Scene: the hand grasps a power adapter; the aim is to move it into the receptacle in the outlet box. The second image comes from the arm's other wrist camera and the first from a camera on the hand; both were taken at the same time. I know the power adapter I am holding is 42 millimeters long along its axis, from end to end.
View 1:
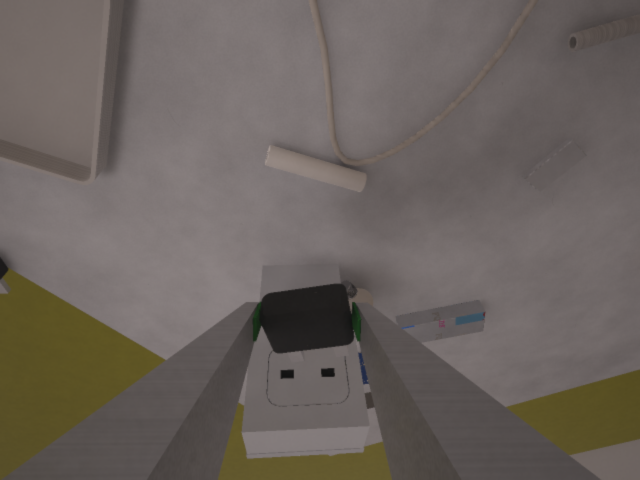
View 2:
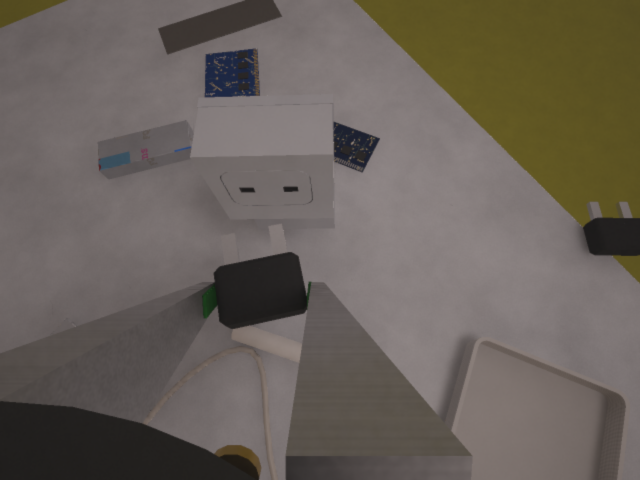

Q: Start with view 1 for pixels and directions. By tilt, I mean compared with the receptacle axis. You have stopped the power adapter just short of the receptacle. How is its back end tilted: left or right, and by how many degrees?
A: Left, 13°
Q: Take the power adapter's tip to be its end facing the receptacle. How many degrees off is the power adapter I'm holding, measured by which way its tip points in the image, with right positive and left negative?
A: 13°
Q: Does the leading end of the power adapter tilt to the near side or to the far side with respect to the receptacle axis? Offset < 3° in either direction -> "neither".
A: neither
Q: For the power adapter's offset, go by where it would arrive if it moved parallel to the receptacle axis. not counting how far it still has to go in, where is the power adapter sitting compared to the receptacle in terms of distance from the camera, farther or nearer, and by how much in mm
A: nearer, 4.2 mm
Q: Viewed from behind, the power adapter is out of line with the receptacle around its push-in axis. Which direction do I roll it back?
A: Counterclockwise
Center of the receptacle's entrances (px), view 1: [307, 373]
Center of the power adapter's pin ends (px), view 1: [320, 356]
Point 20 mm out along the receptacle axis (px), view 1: [308, 352]
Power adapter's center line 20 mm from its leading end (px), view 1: [312, 331]
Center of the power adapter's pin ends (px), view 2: [252, 230]
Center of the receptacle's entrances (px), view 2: [268, 189]
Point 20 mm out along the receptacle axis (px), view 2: [266, 226]
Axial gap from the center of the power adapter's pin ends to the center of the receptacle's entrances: 24.2 mm
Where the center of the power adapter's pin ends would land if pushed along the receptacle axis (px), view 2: [255, 185]
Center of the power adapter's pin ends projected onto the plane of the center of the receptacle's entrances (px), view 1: [318, 381]
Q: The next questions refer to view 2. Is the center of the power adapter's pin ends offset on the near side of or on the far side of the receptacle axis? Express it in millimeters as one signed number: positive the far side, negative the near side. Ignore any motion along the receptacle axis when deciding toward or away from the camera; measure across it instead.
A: -3.3
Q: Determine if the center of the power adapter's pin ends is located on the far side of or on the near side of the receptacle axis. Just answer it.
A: Near side
